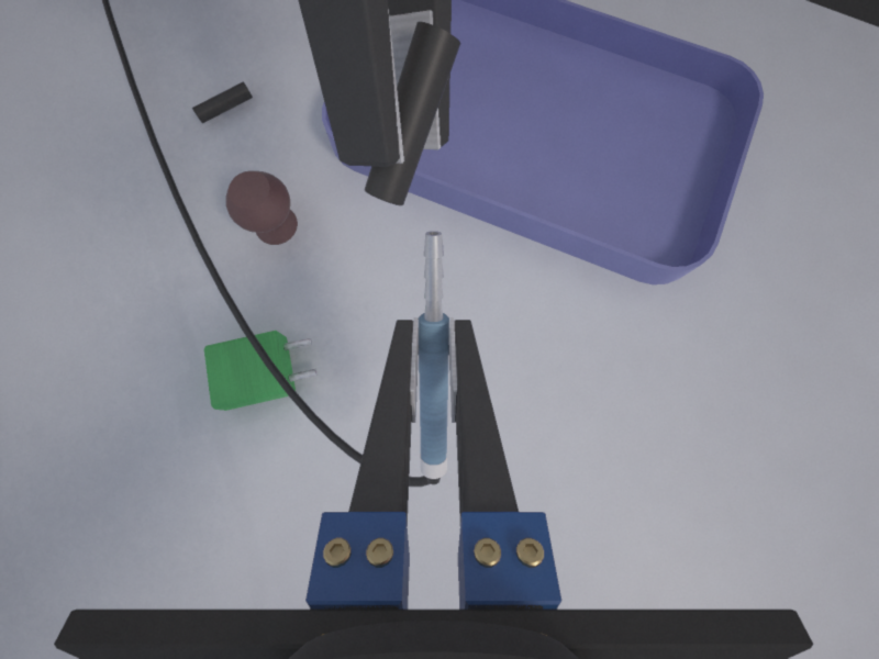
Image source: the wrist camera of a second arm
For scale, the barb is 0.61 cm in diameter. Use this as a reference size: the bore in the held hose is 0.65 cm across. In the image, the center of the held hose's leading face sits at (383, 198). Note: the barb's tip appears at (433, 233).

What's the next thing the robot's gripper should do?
Swing the held hose's back end 22° left and 7° closer to the camera, pivoting on its leading end. Shift the held hose 13 mm right and 8 mm farther from the camera. Then guide it straight on.
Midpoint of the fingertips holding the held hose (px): (398, 155)
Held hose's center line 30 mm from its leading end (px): (425, 75)
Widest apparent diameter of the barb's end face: 16 px
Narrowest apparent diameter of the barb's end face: 5 px
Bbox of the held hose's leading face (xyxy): [363, 190, 403, 206]
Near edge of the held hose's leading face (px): (383, 201)
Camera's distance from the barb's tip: 13.4 cm
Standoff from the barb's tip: 12 mm
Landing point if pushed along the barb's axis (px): (386, 243)
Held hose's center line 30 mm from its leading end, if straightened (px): (376, 63)
